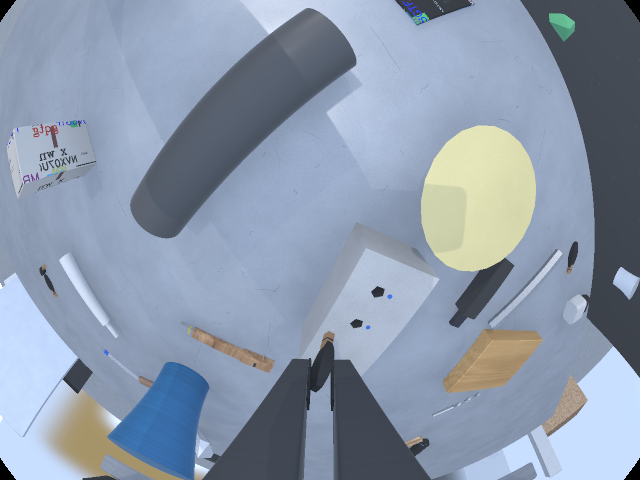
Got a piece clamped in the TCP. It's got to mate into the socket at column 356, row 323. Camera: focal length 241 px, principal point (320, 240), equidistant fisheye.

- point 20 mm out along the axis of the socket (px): (361, 358)
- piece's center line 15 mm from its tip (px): (323, 360)
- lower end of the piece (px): (329, 335)
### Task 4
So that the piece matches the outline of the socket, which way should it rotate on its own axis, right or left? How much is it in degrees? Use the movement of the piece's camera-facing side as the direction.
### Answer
Unclear from this view: probably between 19.0° left and 12.0° right. I'd look again from closer, or from another side.
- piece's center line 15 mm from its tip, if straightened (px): (330, 363)
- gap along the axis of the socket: 7 mm
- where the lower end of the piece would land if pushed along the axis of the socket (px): (329, 324)
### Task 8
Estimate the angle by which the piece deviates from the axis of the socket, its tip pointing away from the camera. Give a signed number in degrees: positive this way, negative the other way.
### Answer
5.6
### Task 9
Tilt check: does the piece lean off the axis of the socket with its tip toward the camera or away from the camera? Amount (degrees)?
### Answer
away, 5.6°
